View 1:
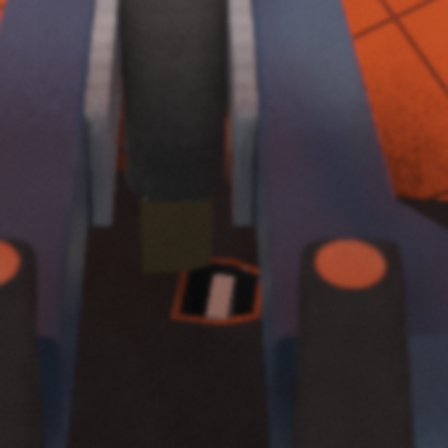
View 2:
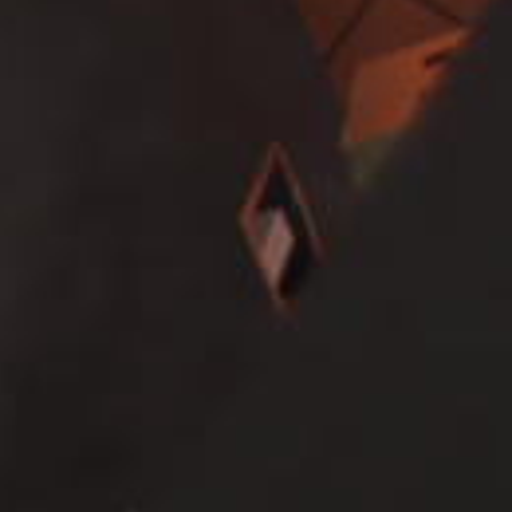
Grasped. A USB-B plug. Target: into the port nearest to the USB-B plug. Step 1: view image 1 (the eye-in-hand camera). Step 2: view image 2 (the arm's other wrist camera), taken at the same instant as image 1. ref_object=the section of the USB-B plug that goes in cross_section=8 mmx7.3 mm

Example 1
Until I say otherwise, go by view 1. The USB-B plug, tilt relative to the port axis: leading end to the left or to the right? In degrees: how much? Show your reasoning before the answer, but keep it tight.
Leading end at x=177, y=247
30 mm back along its center line: x=174, y=13
If it were straight, that would be at x=175, y=12
The difference has a component of 1.3 px to the left
At about 10.23 px/mm, that's 1.3 / 10.23 = 0.1 mm
Its back end leans asin(0.1 / 30) = 0° that way
Answer: 0°
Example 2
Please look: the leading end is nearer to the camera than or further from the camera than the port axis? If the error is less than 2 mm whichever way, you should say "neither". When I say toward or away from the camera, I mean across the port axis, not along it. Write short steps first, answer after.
View 1: leading end at x=177, y=247, port at x=220, y=290
View 2: leading end at x=369, y=157, port at x=288, y=246
Let g be the gap along the axis, d the offset away from view 1's camera, and s the offset to the right in view 1
s ≈ -4.7 mm
In view 1 it looks 4.4 mm out along the axis: 0.73 g + 0.69 d + 0.01 s = 4.4
In view 2 it looks 5.7 mm out along the axis: 0.94 g + 0.28 d + 0.18 s = 5.7
Solving: g = 7.4 mm, d = -1.3 mm
Answer: neither
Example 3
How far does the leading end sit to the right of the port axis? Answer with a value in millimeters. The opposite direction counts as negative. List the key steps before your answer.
Leading end at x=177, y=247, port at x=220, y=290
Gap along the axis ≈ 7.4 mm
Pushed straight in, it lands at x=178, y=298
Its miss has a component of 42.3 px to the left
Scale that way ≈ 9.03 px/mm
Offset = 42.3 / 9.03 = 4.7 mm
Answer: -4.7
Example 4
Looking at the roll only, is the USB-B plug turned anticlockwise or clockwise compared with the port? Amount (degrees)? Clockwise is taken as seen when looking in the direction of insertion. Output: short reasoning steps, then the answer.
Across its leading end, its midline runs from x=143, y=247 to x=211, y=247
Matched to the port, that would run from x=144, y=244 to x=211, y=250
So it's rolled about 9° anticlockwise
Answer: 9° anticlockwise
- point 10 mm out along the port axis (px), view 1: x=221, y=220
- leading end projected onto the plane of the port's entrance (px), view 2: x=253, y=197
